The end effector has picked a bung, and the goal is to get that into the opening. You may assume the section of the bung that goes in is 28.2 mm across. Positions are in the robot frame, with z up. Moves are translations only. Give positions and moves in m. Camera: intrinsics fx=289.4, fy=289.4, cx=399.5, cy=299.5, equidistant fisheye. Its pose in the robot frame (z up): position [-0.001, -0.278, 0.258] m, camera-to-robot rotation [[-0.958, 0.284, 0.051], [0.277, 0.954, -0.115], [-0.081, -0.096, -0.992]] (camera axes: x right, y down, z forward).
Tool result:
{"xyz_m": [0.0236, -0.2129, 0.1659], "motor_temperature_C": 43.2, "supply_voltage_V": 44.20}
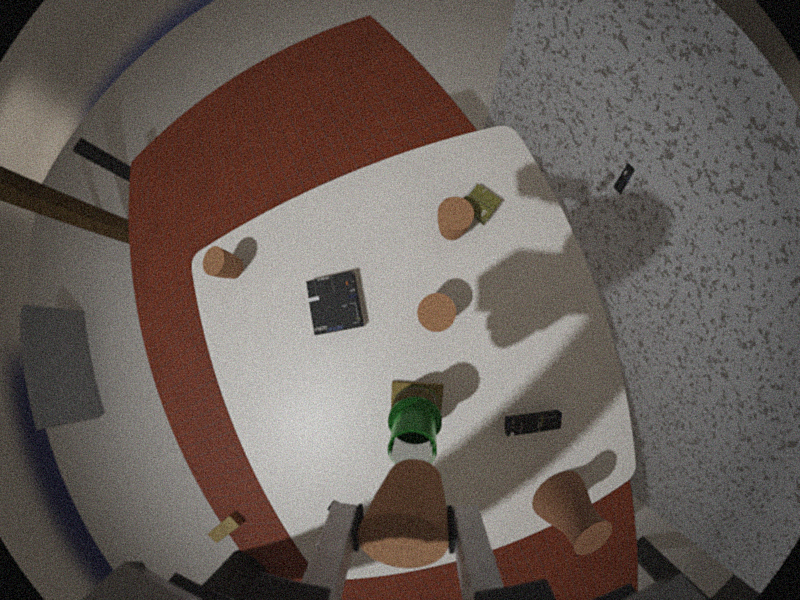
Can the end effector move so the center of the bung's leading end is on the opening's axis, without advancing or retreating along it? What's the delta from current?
[0.0090, 0.0178, -0.0021]
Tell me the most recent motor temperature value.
43.2 C
